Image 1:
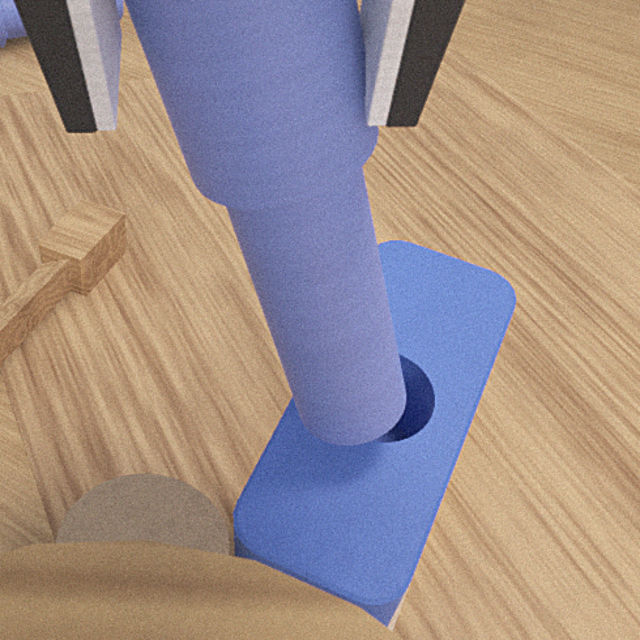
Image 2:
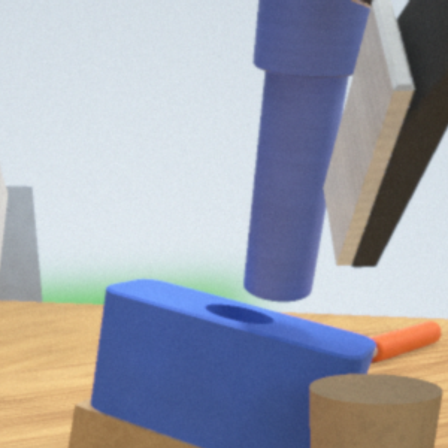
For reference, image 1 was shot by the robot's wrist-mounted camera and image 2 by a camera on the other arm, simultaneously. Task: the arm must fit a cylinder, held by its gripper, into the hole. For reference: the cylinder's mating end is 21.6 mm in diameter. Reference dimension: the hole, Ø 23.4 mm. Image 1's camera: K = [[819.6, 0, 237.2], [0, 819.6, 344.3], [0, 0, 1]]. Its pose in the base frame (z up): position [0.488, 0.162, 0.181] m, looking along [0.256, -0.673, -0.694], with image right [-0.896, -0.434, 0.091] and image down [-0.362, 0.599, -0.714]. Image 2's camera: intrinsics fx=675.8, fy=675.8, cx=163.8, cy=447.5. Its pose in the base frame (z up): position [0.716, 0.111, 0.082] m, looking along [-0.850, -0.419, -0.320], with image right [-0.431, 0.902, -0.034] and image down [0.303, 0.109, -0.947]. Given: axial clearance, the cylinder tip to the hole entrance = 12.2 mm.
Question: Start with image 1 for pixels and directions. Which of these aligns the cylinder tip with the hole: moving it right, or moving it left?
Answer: right

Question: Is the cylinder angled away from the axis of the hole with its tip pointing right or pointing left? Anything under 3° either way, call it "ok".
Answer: right

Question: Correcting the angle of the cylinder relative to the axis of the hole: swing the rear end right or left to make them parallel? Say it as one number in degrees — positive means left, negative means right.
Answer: -17

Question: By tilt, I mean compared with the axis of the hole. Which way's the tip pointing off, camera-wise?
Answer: Toward the camera.

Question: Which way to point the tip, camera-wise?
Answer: Away from the camera.

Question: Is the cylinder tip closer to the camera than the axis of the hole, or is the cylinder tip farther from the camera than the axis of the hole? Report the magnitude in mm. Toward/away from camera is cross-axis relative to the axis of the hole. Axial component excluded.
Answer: closer, 10.6 mm

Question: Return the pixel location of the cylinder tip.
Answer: (351,400)

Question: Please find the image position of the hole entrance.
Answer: (380,394)

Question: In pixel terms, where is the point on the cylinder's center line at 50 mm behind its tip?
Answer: (298,206)

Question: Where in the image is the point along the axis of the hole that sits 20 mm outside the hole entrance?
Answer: (394,342)

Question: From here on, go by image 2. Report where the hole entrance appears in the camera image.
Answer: (239,313)

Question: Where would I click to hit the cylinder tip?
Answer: (277,286)

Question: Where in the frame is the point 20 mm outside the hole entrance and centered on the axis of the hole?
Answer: (253,252)

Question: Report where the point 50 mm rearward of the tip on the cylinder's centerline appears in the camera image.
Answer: (301,113)

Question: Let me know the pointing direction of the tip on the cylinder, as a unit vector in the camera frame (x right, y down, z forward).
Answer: [-0.02, 0.78, 0.63]

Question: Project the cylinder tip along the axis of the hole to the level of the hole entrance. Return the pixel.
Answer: (268,324)

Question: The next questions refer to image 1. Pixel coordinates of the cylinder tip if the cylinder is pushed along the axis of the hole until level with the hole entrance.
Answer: (345,429)
